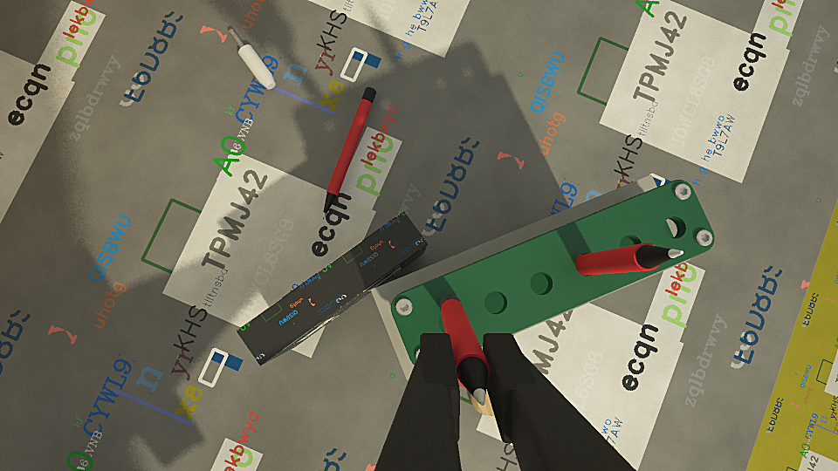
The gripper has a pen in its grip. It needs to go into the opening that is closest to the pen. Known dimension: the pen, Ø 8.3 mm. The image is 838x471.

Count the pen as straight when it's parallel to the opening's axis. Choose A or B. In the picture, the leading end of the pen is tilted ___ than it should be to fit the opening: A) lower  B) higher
B

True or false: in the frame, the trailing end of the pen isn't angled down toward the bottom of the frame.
False

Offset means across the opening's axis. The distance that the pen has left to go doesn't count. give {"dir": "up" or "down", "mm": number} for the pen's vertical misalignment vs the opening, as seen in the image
{"dir": "up", "mm": 6.6}
